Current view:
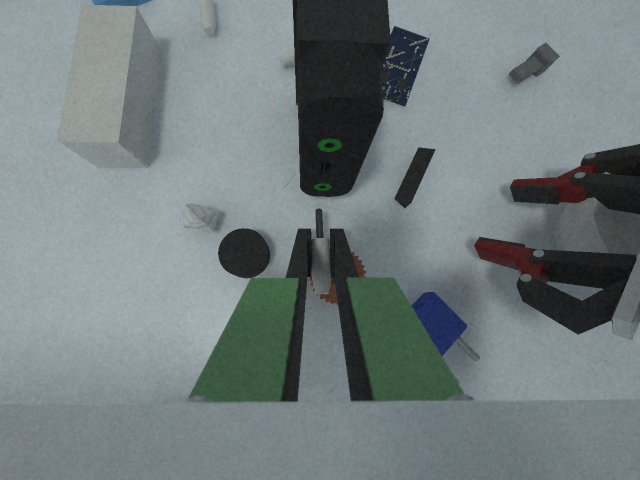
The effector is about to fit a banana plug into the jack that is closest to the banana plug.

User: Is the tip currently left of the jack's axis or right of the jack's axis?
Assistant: left
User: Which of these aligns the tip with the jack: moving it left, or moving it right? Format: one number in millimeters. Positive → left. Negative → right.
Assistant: -2.6
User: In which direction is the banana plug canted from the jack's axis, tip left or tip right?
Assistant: left
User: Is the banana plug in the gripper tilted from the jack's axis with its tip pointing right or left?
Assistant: left
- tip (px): [318, 209]
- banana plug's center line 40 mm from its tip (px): [321, 279]
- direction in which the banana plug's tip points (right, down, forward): [-0.04, -0.98, 0.22]
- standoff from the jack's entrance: 13.7 mm
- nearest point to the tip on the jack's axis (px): [323, 209]
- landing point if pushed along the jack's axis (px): [318, 187]
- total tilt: 2 deg
